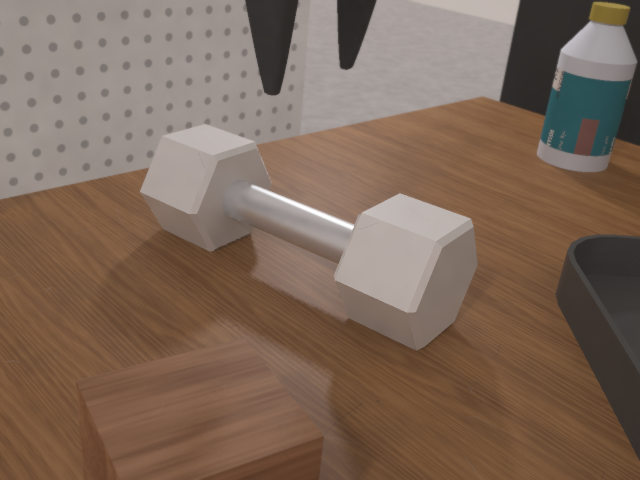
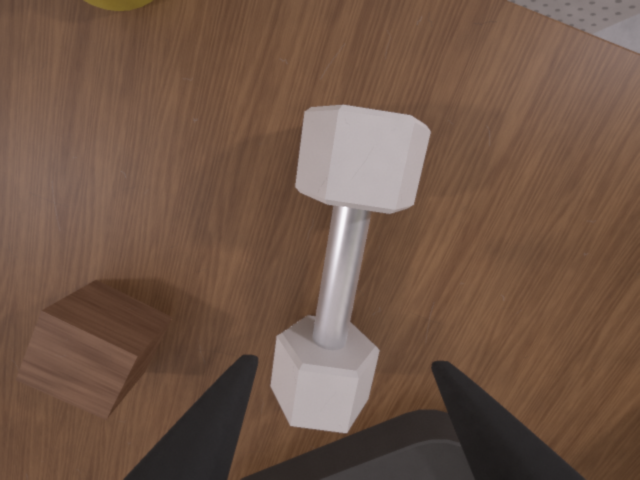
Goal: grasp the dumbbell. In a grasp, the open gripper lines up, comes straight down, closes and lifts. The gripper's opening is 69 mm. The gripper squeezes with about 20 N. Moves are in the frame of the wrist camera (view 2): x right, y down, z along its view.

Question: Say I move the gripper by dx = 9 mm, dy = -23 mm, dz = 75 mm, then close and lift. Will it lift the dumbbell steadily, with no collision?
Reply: No.

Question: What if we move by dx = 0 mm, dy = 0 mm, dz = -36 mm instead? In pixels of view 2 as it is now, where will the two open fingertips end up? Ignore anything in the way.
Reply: (233, 409) and (477, 417)

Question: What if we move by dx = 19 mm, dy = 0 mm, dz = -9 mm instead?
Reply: (305, 369) and (492, 375)

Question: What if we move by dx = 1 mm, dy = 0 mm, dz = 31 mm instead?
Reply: (273, 336) and (412, 340)

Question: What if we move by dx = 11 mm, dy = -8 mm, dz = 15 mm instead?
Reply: (289, 329) and (444, 334)
